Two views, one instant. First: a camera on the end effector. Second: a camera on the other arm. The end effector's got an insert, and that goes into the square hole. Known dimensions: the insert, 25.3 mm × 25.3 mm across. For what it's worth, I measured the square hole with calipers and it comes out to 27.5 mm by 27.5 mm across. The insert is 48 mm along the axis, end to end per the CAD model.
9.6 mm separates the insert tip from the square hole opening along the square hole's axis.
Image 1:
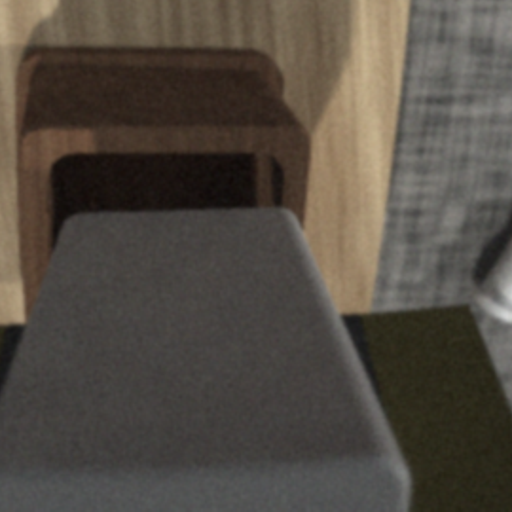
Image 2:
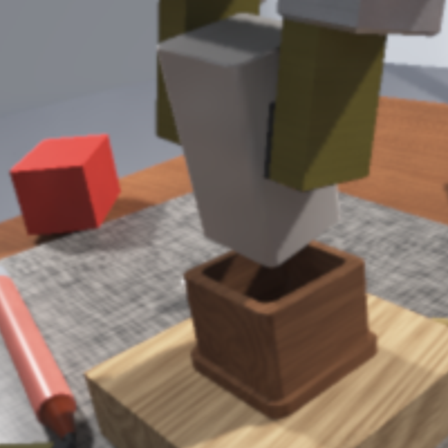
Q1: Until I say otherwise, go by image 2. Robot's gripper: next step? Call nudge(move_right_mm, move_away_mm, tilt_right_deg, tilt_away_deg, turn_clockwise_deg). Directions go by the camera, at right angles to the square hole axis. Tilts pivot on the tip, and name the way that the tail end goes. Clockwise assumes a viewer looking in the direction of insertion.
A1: nudge(-0.9, -2.3, 2, 9, 4)
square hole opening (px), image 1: [164, 259]
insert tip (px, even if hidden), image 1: [182, 317]
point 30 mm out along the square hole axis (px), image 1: [196, 417]
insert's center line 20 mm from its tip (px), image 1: [185, 408]
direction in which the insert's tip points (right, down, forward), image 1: [-0.01, -0.13, 0.99]
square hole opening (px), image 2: [274, 266]
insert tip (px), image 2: [272, 227]
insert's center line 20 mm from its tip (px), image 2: [260, 156]
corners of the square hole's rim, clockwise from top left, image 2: [196, 271], [280, 233], [351, 260], [266, 306]
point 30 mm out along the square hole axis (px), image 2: [259, 152]
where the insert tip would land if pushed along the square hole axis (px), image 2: [277, 261]
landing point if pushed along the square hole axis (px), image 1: [173, 275]
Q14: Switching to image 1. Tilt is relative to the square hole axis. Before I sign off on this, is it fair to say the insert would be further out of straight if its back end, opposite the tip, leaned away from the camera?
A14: No
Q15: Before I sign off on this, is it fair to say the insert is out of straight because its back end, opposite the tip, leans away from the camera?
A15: No
